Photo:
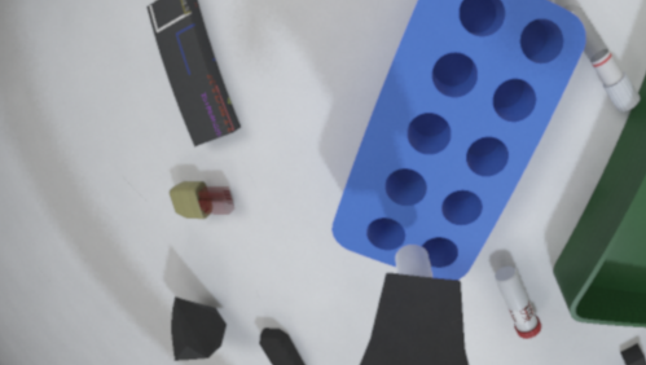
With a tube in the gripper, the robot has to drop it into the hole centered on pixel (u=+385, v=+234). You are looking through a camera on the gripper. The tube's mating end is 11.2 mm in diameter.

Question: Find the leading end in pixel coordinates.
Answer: [411, 256]
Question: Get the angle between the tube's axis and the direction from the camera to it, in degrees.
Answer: 38°
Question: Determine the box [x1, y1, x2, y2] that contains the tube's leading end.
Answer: [396, 244, 426, 267]
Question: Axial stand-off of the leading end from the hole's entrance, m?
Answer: 0.0116 m
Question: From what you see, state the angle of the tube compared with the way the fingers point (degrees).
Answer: 11°
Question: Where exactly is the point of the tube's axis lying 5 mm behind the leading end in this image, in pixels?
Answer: [413, 264]
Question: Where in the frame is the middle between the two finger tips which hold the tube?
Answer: [419, 315]
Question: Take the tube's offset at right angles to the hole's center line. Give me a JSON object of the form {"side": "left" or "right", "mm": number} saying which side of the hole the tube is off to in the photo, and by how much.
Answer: {"side": "right", "mm": 10.1}
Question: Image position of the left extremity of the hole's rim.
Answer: [366, 231]
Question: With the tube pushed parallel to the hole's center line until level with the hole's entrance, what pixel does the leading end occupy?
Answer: [413, 237]
